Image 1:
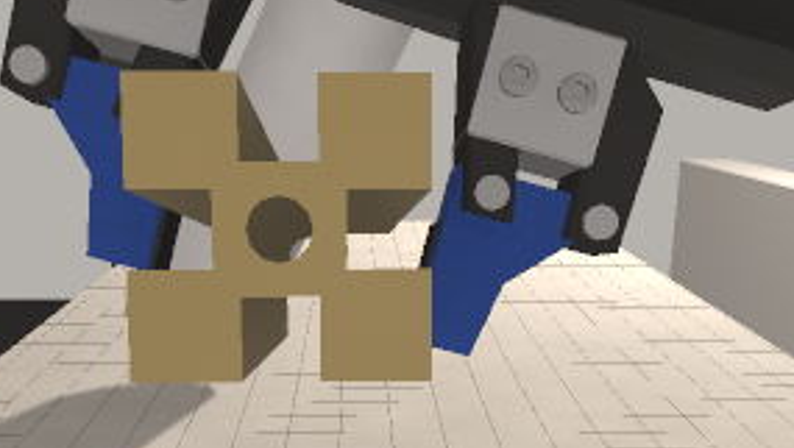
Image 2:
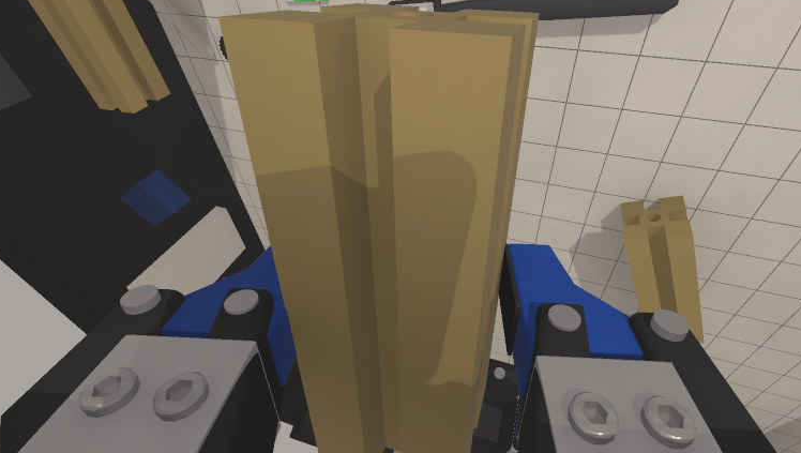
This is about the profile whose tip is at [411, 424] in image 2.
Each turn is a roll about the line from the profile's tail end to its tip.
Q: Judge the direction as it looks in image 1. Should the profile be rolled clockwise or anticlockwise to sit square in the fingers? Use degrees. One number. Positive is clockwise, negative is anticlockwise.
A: 15
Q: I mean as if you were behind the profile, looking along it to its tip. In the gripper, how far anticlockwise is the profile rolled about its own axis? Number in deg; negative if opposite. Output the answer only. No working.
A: -15
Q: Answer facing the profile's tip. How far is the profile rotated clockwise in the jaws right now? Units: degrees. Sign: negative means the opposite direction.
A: -15
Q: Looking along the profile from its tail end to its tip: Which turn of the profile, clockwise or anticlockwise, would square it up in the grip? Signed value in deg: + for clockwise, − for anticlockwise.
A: -15
